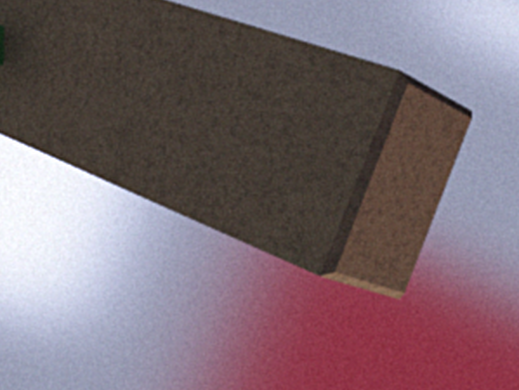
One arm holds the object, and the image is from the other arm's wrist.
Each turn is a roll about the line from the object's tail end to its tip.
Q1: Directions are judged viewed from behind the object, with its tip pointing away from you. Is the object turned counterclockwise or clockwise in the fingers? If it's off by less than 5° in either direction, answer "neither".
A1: counterclockwise
